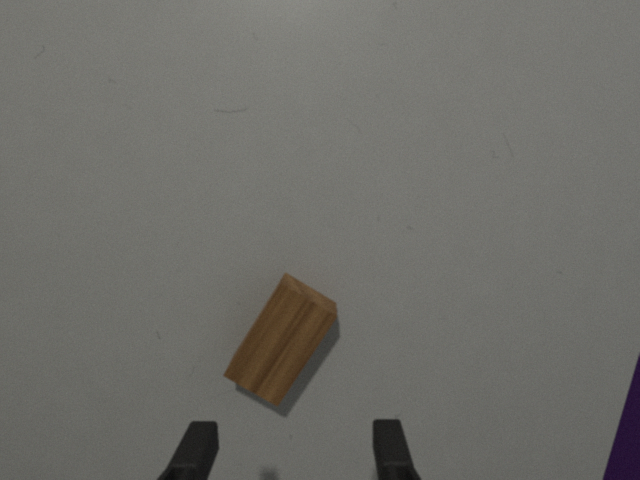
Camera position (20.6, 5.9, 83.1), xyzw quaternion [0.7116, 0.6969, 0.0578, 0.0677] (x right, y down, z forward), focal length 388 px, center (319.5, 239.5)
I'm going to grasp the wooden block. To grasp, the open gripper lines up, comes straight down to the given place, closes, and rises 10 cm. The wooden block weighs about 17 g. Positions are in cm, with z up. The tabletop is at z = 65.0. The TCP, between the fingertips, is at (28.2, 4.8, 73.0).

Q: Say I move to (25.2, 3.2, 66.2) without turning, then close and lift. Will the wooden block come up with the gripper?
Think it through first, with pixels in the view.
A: Open fingertips: (219, 274) and (318, 273)
Their height above the table: 1.2 cm
Way in: clear.
The fingers overlap it by 0.7 cm from their tips.
They only catch its edge, so the first finger pushes it aside.
Answer: No.
